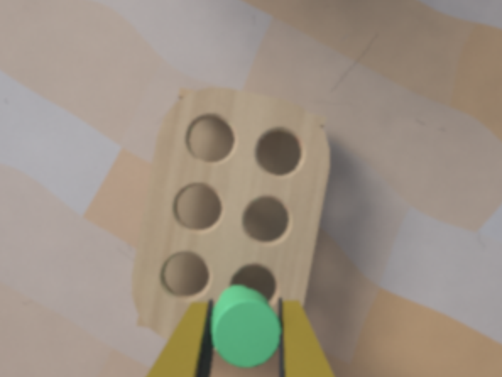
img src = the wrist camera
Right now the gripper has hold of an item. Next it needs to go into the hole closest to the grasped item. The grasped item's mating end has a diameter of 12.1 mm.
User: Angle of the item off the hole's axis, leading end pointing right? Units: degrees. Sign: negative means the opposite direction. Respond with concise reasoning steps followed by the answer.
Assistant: Leading end at [237, 303]
30 mm back along its center line: [244, 326]
If it were straight, that would be at [235, 328]
The difference has a component of 9.3 px right
At about 3.81 px/mm, that's 9.3 / 3.81 = 2.4 mm
Its rear end leans asin(2.4 / 30) = 5° that way, so its leading end points left
Answer: -5
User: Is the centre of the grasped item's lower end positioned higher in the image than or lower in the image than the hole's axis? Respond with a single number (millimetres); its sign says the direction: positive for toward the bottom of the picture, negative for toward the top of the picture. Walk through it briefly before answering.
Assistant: Leading end at [237, 303], hole at [254, 288]
Gap along the axis ≈ 3.9 mm
Pushed straight in, it lands at [237, 301]
Its miss has a component of 12.5 px toward the bottom of the picture
Scale that way ≈ 3.03 px/mm
Offset = 12.5 / 3.03 = 4.1 mm
Answer: +4.1
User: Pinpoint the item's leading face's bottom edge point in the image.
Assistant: [237, 320]
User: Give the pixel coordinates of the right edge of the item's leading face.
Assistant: [253, 303]
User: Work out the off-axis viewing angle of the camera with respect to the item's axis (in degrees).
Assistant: 12°
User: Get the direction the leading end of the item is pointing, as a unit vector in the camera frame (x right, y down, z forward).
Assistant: [-0.15, -0.02, 0.99]
